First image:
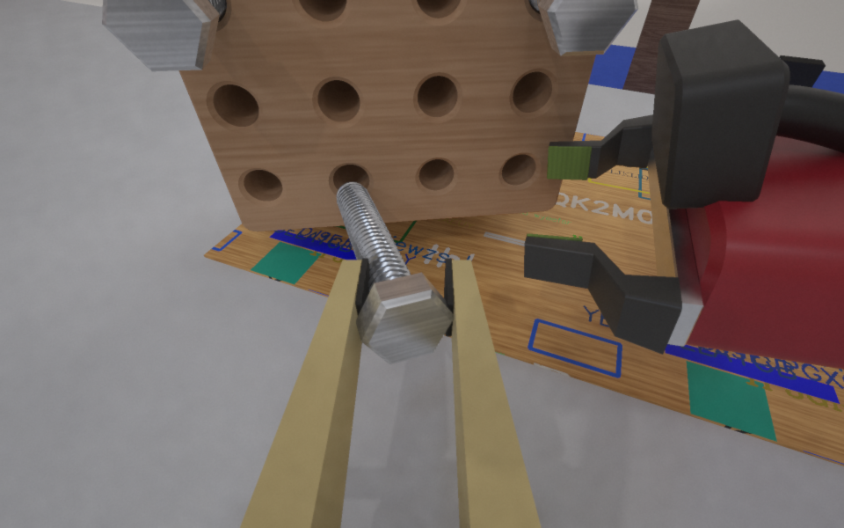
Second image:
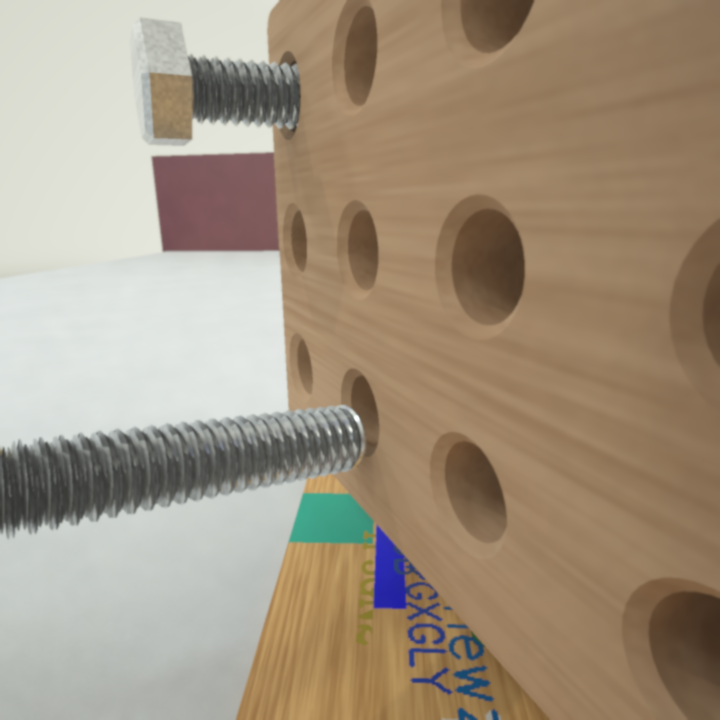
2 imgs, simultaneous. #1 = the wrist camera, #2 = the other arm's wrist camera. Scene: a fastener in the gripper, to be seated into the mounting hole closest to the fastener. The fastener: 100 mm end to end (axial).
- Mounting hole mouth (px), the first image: (351, 182)
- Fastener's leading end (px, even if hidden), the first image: (352, 196)
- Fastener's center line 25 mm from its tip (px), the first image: (361, 218)
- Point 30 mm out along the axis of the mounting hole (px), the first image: (349, 220)
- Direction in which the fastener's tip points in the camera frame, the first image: [-0.32, -0.53, 0.79]
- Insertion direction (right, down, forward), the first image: [-0.11, -0.69, 0.72]
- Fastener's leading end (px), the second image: (347, 437)
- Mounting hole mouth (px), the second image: (358, 412)
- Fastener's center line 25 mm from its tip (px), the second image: (254, 451)
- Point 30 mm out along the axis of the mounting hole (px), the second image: (233, 436)
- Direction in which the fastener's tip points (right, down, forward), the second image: [0.78, -0.03, 0.63]
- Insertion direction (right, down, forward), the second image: [0.90, -0.13, 0.41]
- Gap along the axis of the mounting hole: 0.003 m
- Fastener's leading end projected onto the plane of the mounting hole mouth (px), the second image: (358, 435)
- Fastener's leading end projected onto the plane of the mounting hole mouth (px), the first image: (352, 193)

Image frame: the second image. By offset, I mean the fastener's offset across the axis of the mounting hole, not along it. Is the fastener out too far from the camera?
Yes

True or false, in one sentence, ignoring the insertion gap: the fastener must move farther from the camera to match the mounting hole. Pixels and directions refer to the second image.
False, it must not move farther from the camera.

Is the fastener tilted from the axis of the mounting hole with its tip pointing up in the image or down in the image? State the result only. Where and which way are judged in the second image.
Down

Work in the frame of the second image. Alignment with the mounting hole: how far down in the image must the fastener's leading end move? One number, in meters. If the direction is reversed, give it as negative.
-0.005

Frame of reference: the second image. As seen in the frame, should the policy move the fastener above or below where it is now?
Above

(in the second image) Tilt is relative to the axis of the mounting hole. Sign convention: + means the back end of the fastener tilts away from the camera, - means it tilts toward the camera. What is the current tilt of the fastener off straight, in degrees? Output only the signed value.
-15.3

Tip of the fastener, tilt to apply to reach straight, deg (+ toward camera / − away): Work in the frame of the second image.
15.3°

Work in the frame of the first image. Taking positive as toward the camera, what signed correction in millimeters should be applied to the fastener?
+6 mm
